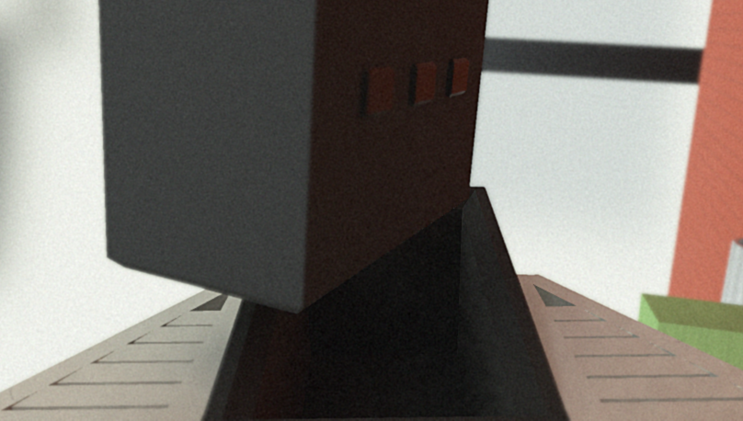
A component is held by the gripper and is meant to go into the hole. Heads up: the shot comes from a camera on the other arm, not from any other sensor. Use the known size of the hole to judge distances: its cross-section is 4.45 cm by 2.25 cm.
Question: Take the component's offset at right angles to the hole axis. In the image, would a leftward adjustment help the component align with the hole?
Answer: No
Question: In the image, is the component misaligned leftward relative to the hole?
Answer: Yes
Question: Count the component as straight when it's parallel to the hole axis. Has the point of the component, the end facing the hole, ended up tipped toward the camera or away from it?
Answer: Toward the camera
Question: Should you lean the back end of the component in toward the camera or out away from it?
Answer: toward
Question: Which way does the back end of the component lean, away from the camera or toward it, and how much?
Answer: Away from the camera, 8 degrees.
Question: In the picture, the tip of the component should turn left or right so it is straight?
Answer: right
